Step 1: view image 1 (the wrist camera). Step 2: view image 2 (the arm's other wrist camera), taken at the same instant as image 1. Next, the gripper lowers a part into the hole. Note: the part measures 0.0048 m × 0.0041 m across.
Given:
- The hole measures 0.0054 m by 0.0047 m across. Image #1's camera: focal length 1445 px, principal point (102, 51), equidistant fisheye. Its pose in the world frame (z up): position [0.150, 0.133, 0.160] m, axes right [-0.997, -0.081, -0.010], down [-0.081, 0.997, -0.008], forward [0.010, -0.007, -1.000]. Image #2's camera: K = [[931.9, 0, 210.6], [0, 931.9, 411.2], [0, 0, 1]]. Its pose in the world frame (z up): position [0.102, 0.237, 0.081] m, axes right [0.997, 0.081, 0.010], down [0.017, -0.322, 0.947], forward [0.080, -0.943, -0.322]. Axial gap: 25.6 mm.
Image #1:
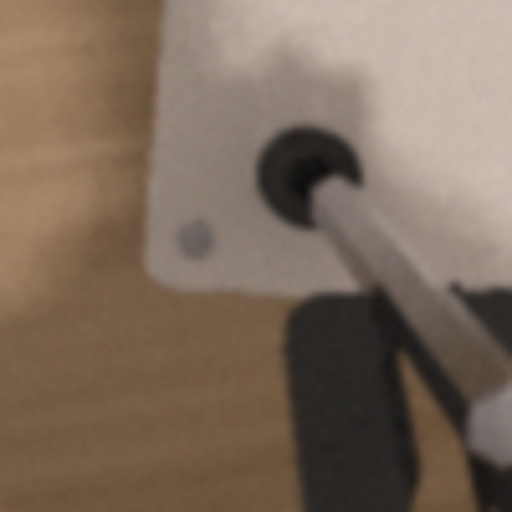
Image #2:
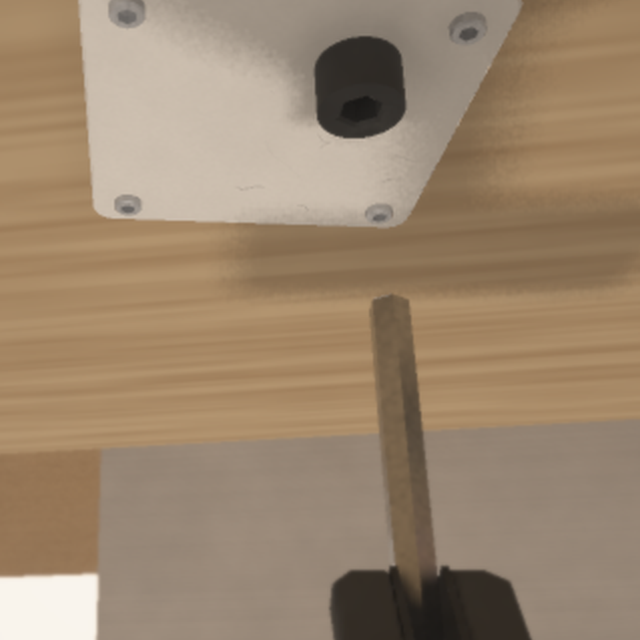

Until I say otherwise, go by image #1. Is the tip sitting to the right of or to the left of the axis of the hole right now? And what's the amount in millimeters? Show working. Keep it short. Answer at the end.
Tip at (334, 202), hole at (312, 179)
Gap along the axis ≈ 25.6 mm
Pushed straight in, it lands at (297, 178)
Its miss has a component of 14.8 px to the left
Scale that way ≈ 9.48 px/mm
Offset = 14.8 / 9.48 = 1.6 mm
Final answer: Left, 1.6 mm
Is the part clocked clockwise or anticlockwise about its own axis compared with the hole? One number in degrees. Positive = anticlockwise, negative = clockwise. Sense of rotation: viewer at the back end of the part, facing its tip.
5
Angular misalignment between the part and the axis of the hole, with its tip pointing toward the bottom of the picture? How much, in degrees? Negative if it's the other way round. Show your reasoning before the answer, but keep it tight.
Tip at (334, 202)
50 mm back along its center line: (479, 388)
If it were straight, that would be at (475, 292)
The difference has a component of 97.0 px toward the bottom of the picture
At about 18.42 px/mm, that's 97.0 / 18.42 = 5.3 mm
Its back end leans asin(5.3 / 50) = 6° that way, so its tip points toward the top of the picture
Final answer: -6
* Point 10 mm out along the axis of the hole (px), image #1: (326, 187)
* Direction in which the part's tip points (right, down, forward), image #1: [0.00, -0.10, 1.00]
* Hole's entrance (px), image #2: (361, 112)
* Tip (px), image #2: (388, 303)
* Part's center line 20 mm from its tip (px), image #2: (404, 467)
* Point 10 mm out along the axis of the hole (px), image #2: (366, 183)
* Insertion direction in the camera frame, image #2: [-0.01, -0.95, 0.32]
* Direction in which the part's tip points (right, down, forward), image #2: [0.00, -0.91, 0.42]
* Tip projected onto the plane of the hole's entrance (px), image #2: (373, 112)
